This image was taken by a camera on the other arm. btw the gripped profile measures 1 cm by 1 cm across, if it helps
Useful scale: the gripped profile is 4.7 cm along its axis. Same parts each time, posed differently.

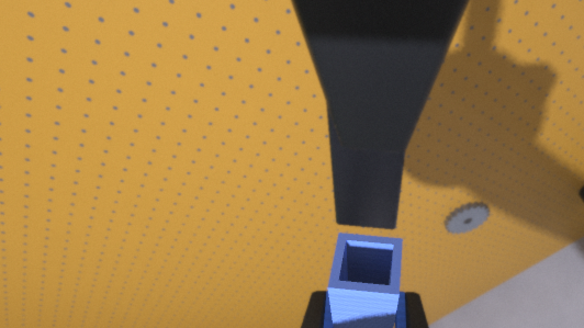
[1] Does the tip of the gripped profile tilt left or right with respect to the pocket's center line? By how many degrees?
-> 0 degrees

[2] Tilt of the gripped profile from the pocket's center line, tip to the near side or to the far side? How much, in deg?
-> 0 degrees

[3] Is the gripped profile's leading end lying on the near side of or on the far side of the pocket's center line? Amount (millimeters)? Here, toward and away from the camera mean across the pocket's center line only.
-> 0.0 mm

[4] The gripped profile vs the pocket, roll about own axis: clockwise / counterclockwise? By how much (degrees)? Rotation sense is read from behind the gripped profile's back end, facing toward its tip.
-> 0 degrees

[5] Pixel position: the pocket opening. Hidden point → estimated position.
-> (367, 261)

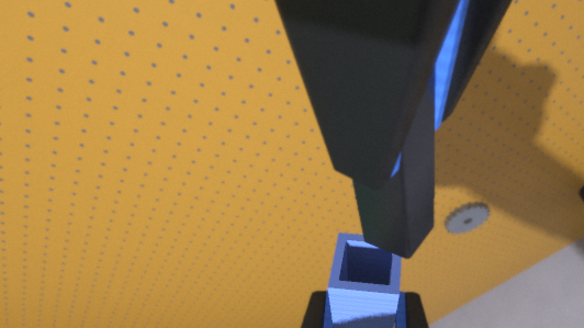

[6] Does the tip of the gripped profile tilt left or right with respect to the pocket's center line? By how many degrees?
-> 9 degrees right

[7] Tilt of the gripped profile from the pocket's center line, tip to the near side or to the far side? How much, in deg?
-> 5 degrees to the near side

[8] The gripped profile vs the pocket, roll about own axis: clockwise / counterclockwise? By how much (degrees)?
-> 28 degrees clockwise

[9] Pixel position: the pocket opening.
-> (367, 261)
